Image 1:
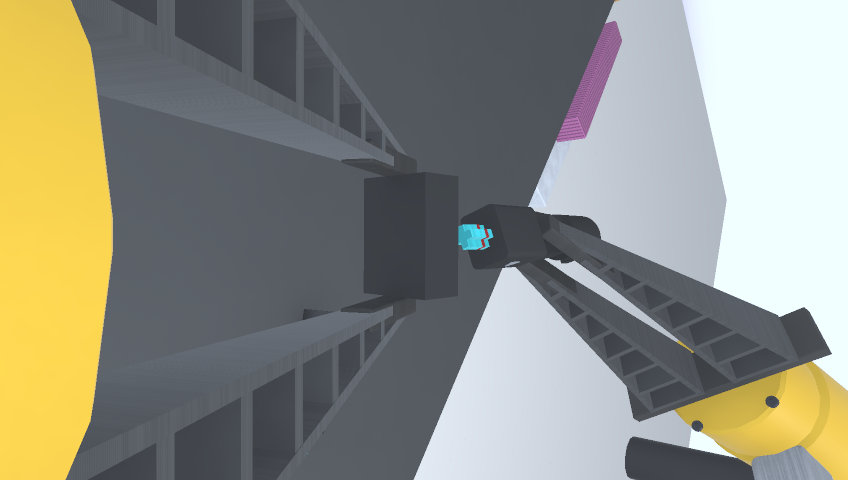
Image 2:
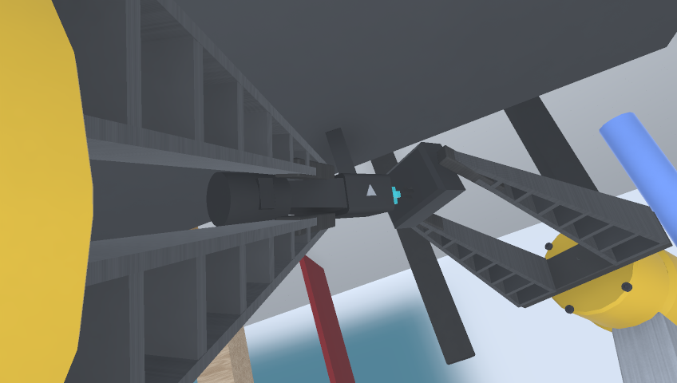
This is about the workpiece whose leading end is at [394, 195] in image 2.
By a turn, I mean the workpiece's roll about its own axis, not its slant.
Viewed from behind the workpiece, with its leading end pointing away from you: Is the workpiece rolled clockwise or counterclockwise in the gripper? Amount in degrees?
counterclockwise, 10 degrees
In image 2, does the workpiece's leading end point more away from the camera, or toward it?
away
